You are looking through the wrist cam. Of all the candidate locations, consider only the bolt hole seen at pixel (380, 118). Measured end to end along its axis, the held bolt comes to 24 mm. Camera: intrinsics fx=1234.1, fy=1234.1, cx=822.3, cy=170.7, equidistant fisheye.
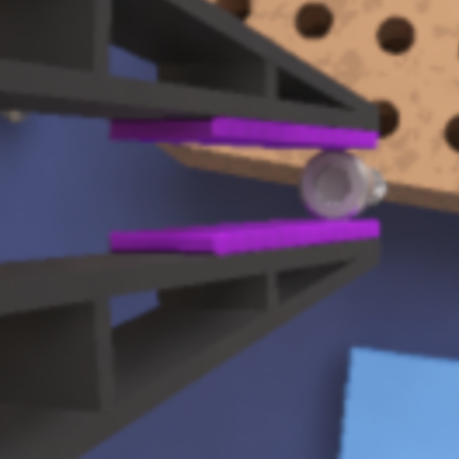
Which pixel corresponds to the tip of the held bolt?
x=367, y=186
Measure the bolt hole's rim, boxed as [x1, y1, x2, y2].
[359, 98, 400, 139]
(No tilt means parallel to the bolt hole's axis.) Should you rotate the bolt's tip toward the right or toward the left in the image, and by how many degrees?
Toward the left, 6°
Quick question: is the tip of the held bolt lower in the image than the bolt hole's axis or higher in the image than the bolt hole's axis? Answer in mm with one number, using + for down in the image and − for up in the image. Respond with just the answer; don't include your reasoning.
12.6
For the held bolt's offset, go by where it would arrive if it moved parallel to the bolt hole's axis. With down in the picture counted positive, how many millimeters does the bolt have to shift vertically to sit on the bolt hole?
-12.6 mm
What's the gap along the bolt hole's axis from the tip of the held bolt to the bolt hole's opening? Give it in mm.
Hard to tell when looking along the axis: roughly 16 to 35 mm. A side view would help.
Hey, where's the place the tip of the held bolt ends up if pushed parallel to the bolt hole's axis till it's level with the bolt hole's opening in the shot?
x=373, y=204
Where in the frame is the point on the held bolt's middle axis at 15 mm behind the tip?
x=347, y=185
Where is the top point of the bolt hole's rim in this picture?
x=381, y=98
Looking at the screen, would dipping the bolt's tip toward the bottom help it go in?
Yes
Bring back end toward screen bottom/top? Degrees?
Toward screen top, 6°
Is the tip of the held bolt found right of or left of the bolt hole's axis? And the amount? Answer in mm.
0.4 mm left
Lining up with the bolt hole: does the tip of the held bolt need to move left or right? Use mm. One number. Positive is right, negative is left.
0.4
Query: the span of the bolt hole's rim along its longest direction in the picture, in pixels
41
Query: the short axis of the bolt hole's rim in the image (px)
40
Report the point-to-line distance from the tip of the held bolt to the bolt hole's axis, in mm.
12.6
